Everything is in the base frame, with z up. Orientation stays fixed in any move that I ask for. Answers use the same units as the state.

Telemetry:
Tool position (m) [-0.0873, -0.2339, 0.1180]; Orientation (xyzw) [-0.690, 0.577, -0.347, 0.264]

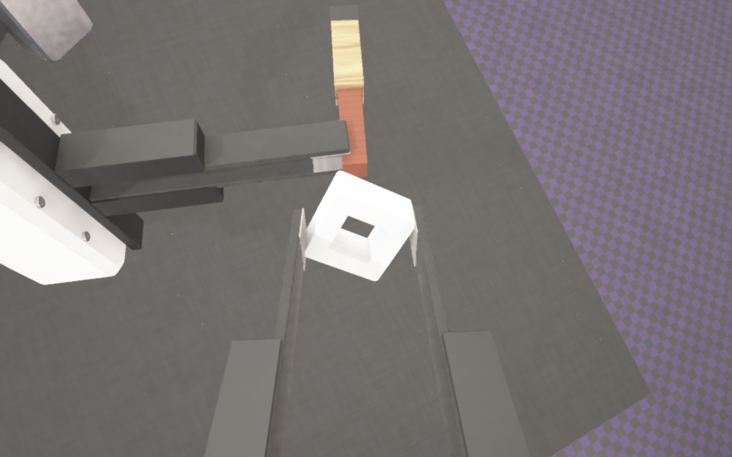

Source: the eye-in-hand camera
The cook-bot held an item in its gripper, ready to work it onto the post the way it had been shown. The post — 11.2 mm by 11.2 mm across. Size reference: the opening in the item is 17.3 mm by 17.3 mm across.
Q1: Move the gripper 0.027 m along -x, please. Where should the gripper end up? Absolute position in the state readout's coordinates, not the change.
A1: [-0.1143, -0.2339, 0.1180]
